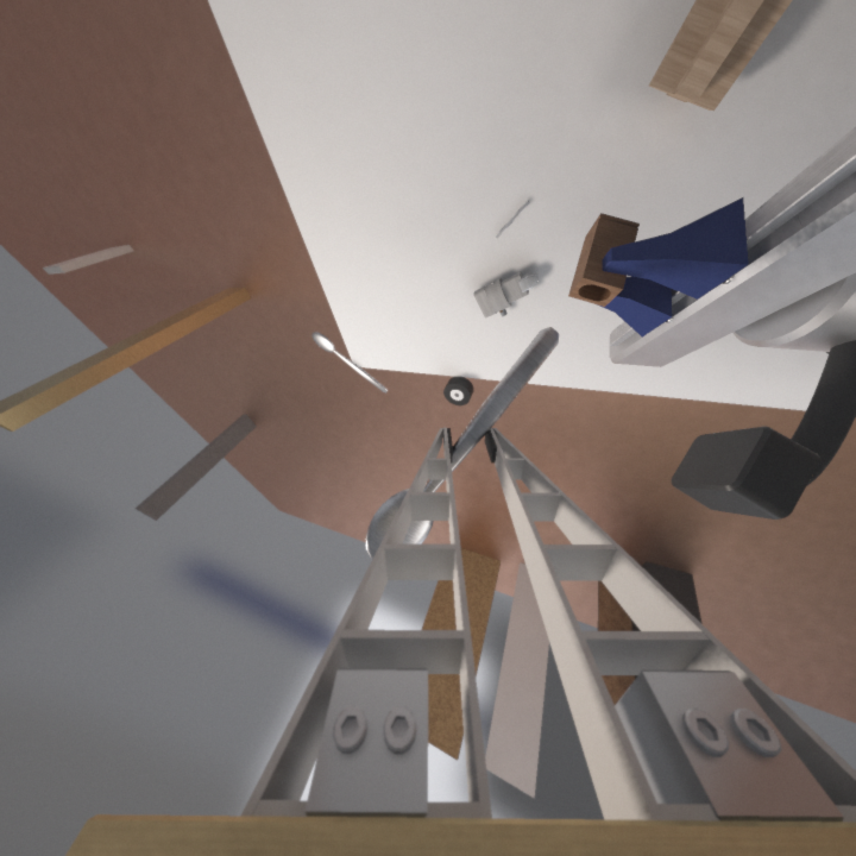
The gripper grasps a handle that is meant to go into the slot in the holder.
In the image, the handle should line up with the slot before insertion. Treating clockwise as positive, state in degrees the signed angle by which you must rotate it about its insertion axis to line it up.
-12°
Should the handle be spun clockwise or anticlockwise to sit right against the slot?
anticlockwise
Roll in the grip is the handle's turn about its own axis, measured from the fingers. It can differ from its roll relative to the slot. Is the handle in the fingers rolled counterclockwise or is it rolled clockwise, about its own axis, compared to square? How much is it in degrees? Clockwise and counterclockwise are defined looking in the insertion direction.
clockwise, 9°
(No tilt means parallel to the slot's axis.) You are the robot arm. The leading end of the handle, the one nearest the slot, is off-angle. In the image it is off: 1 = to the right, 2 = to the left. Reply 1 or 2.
1
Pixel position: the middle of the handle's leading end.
[553, 331]
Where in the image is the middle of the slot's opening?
[594, 293]
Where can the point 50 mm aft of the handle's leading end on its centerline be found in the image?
[494, 406]
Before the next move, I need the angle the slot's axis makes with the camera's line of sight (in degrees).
52°
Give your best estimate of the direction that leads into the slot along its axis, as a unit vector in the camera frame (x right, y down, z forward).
[0.32, -0.94, 0.14]
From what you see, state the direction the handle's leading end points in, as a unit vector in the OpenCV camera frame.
[0.62, -0.78, 0.06]
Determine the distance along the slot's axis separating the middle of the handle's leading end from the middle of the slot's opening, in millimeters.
27 mm
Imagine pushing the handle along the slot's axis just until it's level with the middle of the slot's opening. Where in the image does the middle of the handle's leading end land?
[566, 285]
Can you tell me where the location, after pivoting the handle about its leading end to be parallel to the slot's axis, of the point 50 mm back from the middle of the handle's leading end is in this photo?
[527, 422]
